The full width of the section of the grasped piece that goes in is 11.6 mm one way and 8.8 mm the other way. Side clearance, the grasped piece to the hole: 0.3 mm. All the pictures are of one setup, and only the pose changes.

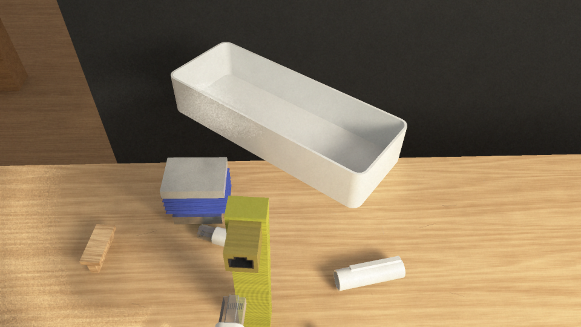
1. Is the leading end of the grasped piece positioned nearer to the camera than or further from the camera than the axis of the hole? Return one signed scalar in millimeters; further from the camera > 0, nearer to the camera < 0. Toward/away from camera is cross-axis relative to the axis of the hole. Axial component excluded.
6.9
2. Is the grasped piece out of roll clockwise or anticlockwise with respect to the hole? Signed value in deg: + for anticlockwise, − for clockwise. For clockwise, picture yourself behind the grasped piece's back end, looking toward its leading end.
2
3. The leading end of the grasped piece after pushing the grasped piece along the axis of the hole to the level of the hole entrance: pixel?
(239, 270)
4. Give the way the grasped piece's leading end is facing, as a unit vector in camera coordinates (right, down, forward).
[0.07, -0.73, 0.68]
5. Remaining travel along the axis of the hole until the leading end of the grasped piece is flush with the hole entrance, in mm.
17.5 mm

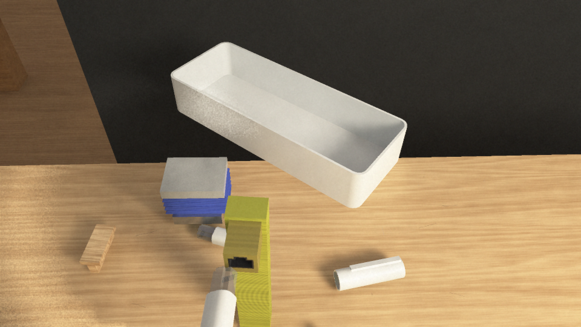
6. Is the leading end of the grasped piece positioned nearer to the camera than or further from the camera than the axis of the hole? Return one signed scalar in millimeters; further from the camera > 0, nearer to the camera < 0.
6.3
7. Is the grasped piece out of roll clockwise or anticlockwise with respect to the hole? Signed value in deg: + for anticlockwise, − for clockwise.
29
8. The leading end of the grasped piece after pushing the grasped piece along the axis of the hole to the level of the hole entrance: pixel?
(226, 267)
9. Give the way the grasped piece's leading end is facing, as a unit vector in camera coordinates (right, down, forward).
[0.03, -0.68, 0.73]
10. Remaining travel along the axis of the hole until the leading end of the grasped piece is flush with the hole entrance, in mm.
2.6 mm
